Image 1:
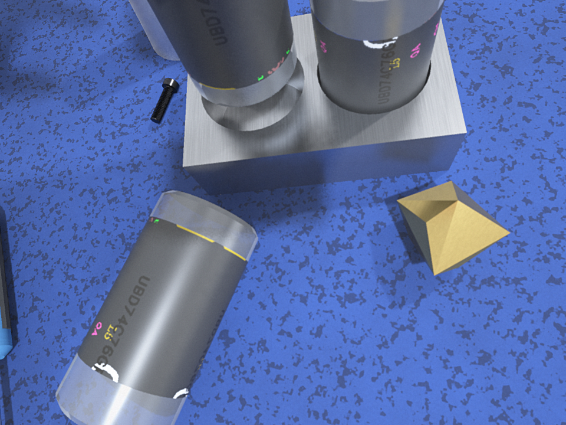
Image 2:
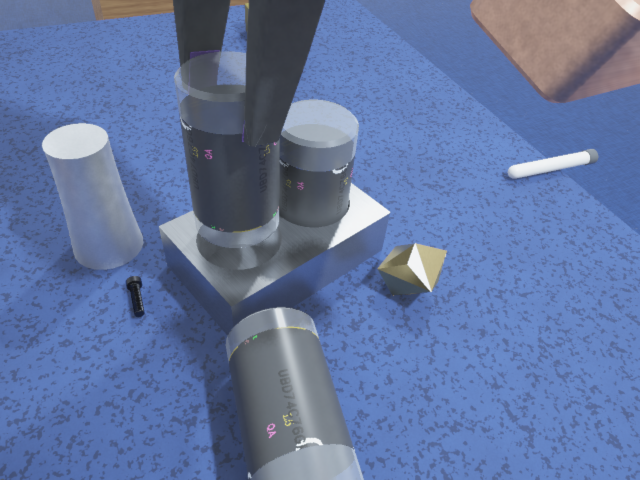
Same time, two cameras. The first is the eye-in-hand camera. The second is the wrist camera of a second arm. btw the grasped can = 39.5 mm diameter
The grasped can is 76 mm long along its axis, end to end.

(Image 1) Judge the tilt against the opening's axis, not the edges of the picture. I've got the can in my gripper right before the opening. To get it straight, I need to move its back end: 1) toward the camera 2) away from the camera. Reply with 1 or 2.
1
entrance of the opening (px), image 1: (251, 84)
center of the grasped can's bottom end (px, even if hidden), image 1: (244, 65)
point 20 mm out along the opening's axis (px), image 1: (237, 47)
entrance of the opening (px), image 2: (239, 237)
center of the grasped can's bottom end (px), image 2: (237, 222)
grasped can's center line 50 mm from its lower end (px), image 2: (231, 131)
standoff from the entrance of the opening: 10 mm
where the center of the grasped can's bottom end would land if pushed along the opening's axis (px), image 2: (238, 237)
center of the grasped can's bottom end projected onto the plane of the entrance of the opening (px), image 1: (251, 82)
